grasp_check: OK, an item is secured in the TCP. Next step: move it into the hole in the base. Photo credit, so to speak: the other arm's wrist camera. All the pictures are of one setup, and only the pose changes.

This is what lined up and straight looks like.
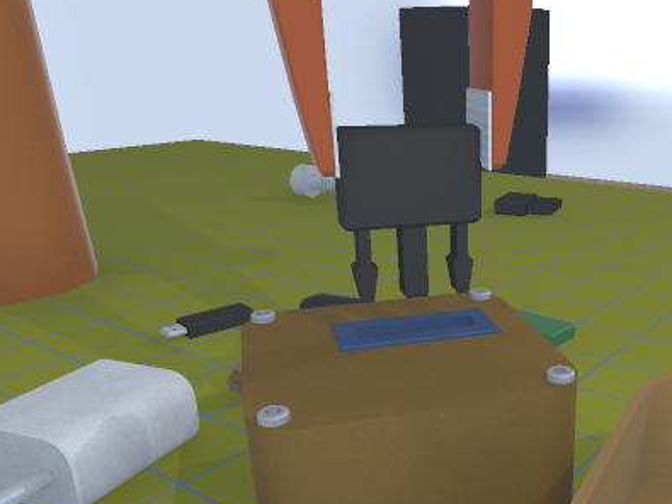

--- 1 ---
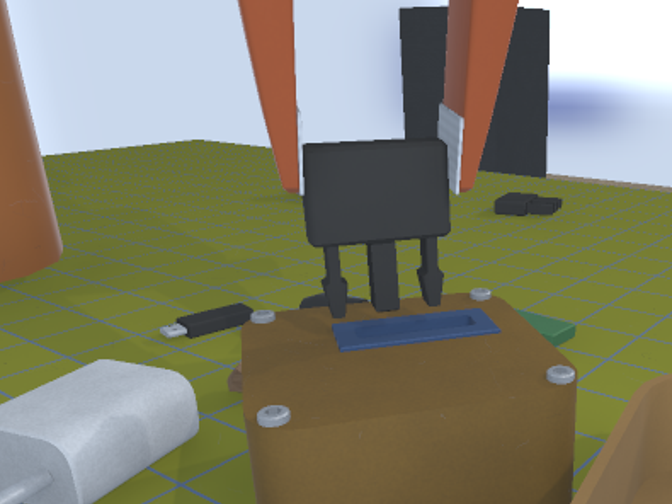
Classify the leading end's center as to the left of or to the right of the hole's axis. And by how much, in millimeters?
Left, 7.1 mm
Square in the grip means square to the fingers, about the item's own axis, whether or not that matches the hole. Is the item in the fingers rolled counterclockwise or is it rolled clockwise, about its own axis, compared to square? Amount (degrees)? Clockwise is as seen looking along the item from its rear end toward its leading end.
0 degrees
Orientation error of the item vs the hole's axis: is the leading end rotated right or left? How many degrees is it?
Right, 1 degree
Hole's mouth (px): [415, 326]
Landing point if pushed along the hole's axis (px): [386, 327]
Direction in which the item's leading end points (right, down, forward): [0.01, 0.93, 0.37]

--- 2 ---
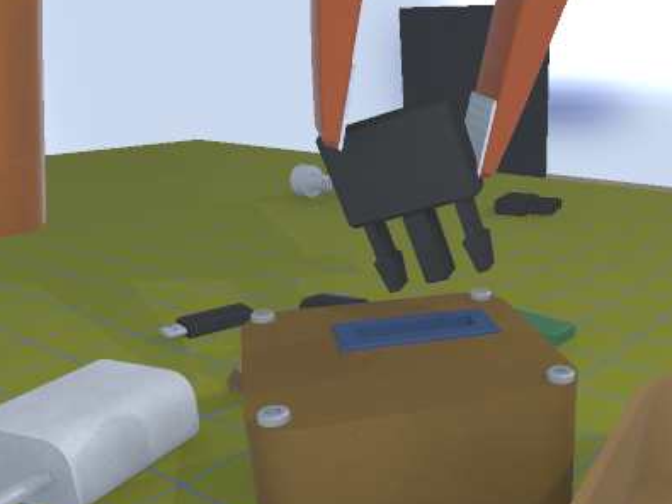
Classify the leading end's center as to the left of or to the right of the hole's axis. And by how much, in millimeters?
Right, 6.8 mm
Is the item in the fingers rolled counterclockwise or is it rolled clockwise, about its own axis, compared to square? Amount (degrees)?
Clockwise, 34 degrees
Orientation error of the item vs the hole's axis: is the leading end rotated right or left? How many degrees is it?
Right, 17 degrees
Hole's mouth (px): [415, 326]
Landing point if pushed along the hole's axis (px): [443, 327]
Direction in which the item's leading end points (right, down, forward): [0.29, 0.88, 0.38]

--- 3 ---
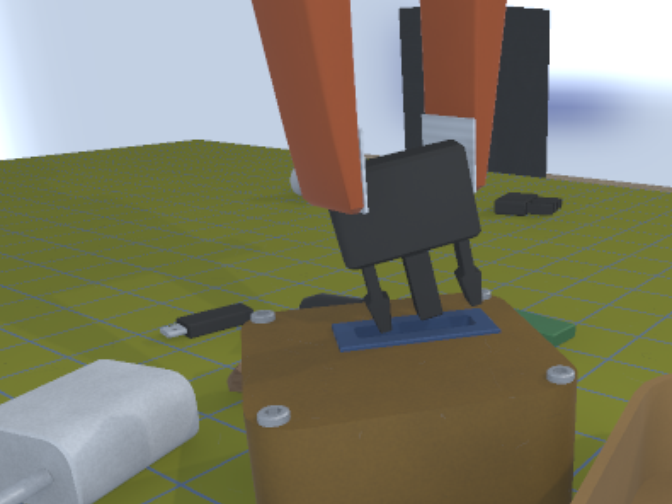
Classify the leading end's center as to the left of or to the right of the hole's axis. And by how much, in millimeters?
Right, 3.5 mm
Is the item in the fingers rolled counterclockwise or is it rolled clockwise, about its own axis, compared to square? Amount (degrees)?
Clockwise, 31 degrees
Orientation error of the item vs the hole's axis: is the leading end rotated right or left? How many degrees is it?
Right, 11 degrees
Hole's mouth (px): [415, 326]
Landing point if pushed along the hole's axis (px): [429, 324]
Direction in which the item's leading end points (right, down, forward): [0.17, 0.88, 0.45]

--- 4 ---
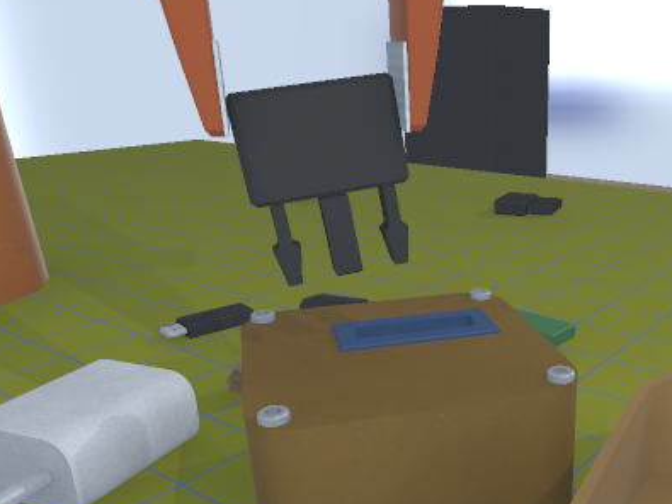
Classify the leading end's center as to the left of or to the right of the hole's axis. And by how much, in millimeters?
Left, 14.6 mm
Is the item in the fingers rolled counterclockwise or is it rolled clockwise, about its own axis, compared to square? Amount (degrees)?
0 degrees
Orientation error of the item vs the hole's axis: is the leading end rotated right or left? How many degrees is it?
Right, 7 degrees
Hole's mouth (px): [415, 326]
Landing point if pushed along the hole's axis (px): [354, 348]
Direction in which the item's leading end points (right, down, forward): [0.12, 0.92, 0.37]

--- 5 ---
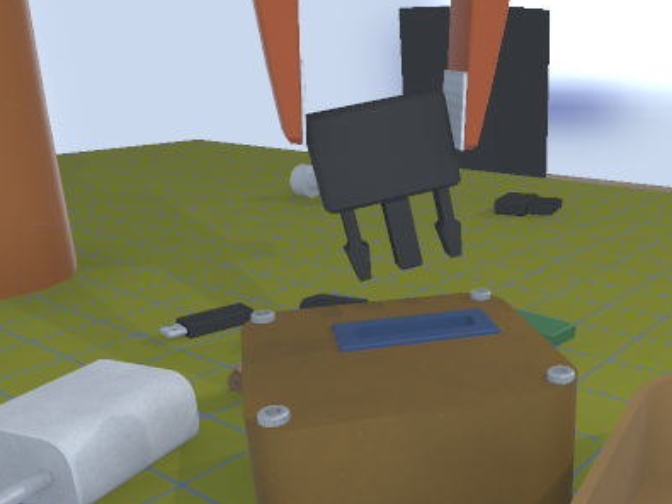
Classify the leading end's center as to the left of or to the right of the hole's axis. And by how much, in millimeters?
Left, 0.9 mm
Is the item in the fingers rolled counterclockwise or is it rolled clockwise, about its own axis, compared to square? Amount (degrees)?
0 degrees
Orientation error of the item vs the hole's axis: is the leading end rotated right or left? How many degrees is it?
Right, 10 degrees
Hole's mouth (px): [415, 326]
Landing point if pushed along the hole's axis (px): [411, 317]
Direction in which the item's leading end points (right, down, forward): [0.16, 0.90, 0.40]

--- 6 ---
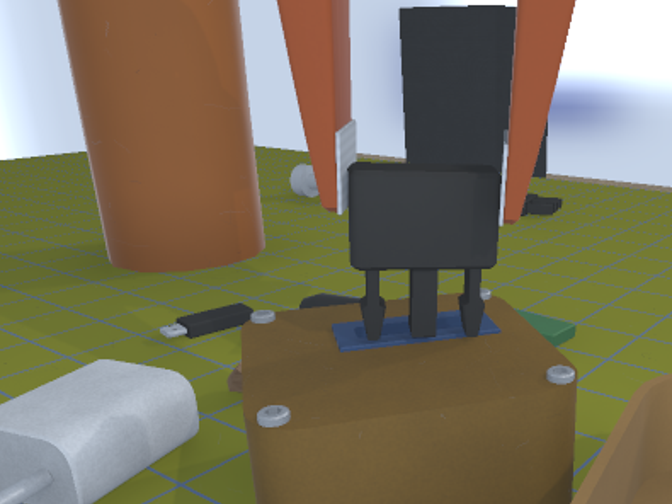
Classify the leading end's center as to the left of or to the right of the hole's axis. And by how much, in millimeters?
Right, 1.5 mm
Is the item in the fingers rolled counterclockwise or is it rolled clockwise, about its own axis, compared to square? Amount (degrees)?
Counterclockwise, 13 degrees
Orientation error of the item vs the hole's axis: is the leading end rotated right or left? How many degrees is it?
Left, 3 degrees
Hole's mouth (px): [415, 326]
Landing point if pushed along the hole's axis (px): [422, 336]
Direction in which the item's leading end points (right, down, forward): [-0.07, 0.90, 0.43]

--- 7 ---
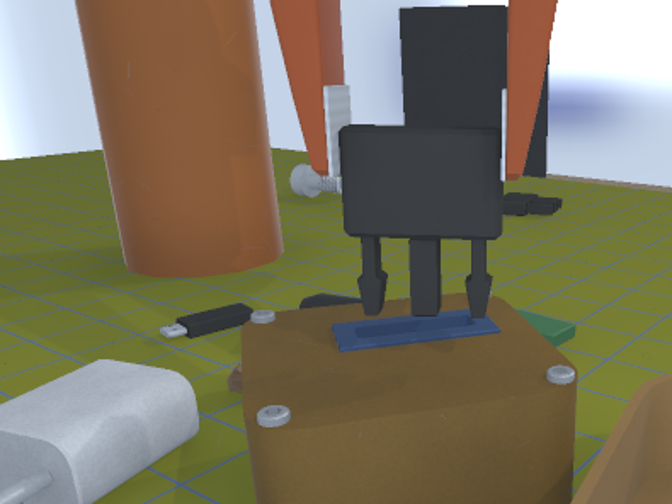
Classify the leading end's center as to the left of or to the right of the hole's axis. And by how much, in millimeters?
Right, 2.7 mm
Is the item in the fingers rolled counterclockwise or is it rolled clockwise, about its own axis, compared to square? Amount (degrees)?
0 degrees
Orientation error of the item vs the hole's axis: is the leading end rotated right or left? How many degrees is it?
Left, 1 degree
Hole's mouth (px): [415, 326]
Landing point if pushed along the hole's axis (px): [428, 354]
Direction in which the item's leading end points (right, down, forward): [-0.02, 0.94, 0.34]
